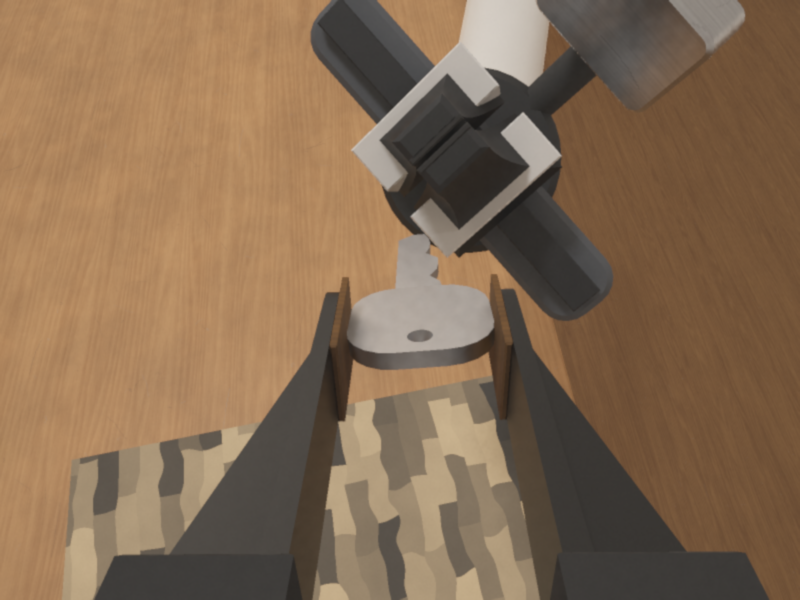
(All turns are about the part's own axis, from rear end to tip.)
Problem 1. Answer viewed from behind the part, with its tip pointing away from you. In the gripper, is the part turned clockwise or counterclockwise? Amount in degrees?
Counterclockwise, 4°
